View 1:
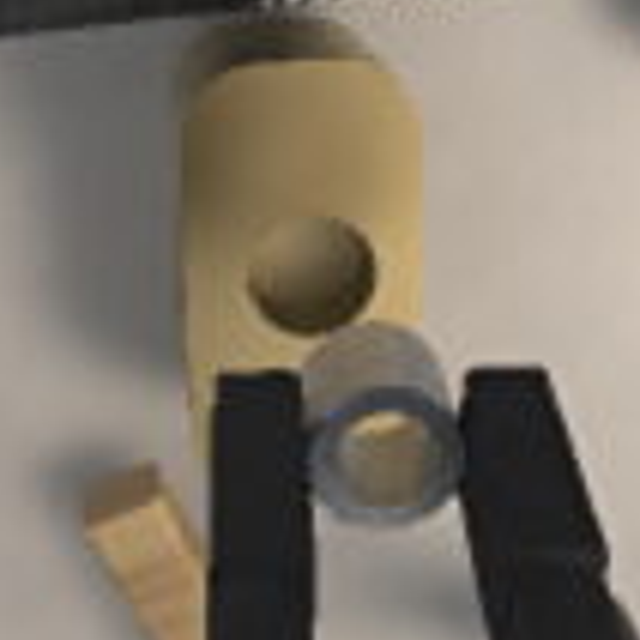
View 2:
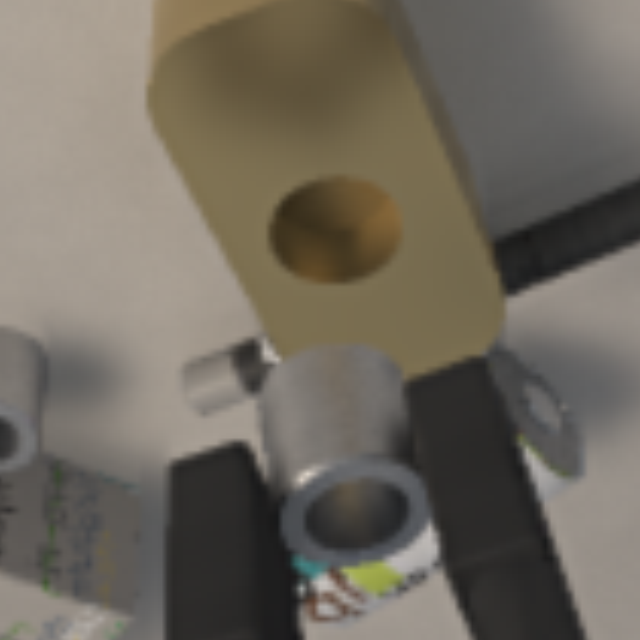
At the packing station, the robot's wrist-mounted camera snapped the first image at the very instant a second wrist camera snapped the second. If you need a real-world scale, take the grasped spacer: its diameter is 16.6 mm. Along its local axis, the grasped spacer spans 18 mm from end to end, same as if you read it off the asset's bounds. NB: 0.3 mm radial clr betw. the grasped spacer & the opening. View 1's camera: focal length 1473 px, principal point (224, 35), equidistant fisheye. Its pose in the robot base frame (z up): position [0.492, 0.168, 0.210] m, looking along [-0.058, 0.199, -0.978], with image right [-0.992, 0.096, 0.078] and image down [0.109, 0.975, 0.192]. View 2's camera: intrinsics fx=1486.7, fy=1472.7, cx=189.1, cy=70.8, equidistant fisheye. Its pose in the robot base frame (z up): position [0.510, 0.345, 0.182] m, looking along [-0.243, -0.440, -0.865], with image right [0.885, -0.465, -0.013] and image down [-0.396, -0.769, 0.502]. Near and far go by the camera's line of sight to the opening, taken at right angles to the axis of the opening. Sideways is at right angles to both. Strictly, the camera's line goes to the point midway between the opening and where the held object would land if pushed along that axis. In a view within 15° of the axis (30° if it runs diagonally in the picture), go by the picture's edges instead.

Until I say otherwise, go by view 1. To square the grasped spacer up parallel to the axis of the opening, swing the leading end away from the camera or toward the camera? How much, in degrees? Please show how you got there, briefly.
If it were straight, the grasped spacer would be seen about 27° from end-on
It's seen about 25° from end-on
Its tail end leans 27 - 25 = 2° toward the camera, so its leading end points away from the camera
So: Toward, 2 degrees

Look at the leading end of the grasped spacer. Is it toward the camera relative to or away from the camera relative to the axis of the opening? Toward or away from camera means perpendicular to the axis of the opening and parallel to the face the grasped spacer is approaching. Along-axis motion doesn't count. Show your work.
View 1: leading end at (370, 389), opening at (312, 276)
View 2: leading end at (332, 400), opening at (335, 231)
Let g be the gap along the axis, d the offset away from view 1's camera, and s the offset to the right in view 1
s ≈ 1.4 mm
In view 1 it looks 14.2 mm out along the axis: 0.37 g + 0.93 d - 0.01 s = 14.2
In view 2 it looks 18.6 mm out along the axis: 0.6 g - 0.66 d + 0.46 s = 18.6
Solving: g = 32.5 mm, d = 2.3 mm
So: Away

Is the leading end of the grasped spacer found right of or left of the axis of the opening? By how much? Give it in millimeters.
Right, 1.4 mm

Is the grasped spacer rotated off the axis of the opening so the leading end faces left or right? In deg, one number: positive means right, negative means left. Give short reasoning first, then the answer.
Leading end at (370, 389)
10 mm back along its center line: (379, 428)
If it were straight, that would be at (386, 428)
The difference has a component of 6.7 px left
At about 9.52 px/mm, that's 6.7 / 9.52 = 0.7 mm
Its tail end leans asin(0.7 / 10) = 4° that way, so its leading end points right
So: 4
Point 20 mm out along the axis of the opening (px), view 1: (335, 335)
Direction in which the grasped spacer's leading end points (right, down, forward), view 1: [0.00, -0.19, 0.98]
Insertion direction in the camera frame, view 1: [-0.08, -0.19, 0.98]
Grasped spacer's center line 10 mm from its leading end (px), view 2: (346, 463)
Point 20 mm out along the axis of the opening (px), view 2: (347, 332)
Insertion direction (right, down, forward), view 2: [0.01, -0.50, 0.86]
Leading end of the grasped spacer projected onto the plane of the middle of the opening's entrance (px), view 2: (316, 227)
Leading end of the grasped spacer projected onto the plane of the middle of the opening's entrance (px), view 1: (328, 287)
